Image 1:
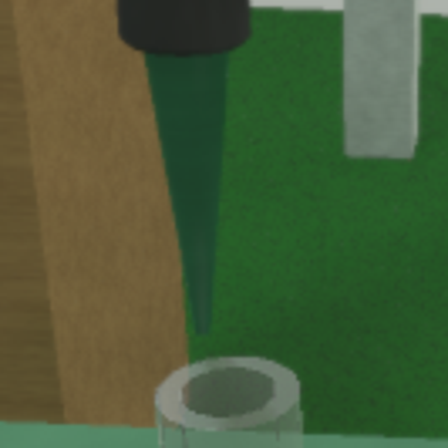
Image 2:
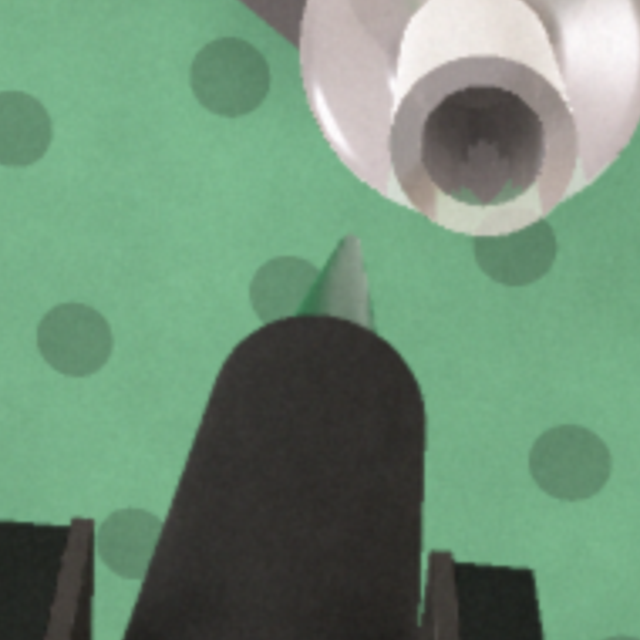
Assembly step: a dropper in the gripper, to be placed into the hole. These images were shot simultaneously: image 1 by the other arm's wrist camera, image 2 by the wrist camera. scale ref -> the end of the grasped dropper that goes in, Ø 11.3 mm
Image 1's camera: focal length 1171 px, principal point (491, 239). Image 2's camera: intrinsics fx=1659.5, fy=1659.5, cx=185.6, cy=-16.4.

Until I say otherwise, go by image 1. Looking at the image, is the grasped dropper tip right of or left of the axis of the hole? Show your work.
Tip at (202, 332), hole at (228, 391)
Gap along the axis ≈ 0.2 mm
Pushed straight in, it lands at (202, 333)
Its miss has a component of 21.8 px left
Scale that way ≈ 7.39 px/mm
Offset = 21.8 / 7.39 = 2.9 mm
=> Left
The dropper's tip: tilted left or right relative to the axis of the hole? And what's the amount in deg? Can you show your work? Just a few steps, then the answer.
Tip at (202, 332)
30 mm back along its center line: (191, 136)
If it were straight, that would be at (189, 136)
The difference has a component of 2.0 px right
At about 7.65 px/mm, that's 2.0 / 7.65 = 0.3 mm
Its tail end leans asin(0.3 / 30) = 1° that way, so its tip points left
=> 1 degree left
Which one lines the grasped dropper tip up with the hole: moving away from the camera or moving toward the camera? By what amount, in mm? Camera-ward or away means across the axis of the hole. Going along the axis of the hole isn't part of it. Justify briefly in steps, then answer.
Image 1: tip at (202, 332), hole at (228, 391)
Image 2: tip at (350, 245), hole at (482, 146)
Let g be the gap along the axis, d the offset away from image 1's camera, and s the offset to the right in image 1
s ≈ -2.9 mm
In image 1 it looks 8.8 mm out along the axis: 0.86 g + 0.52 d + 0.01 s = 8.8
In image 2 it looks -14.4 mm across the axis (right is positive): -0.92 d - 0.4 s = -14.4
Solving: g = 0.0 mm, d = 16.9 mm
=> 16.9 mm toward
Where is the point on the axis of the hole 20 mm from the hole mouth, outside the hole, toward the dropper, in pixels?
(220, 254)
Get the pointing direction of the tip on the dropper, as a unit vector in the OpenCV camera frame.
[-0.05, 0.91, 0.40]
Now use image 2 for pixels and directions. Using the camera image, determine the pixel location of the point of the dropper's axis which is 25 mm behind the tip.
(333, 330)
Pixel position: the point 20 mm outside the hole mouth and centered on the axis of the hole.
(487, 203)
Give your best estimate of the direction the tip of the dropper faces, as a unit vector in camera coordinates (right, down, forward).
[0.15, -0.15, 0.98]
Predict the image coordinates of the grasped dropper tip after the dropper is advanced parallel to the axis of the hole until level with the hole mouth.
(350, 244)
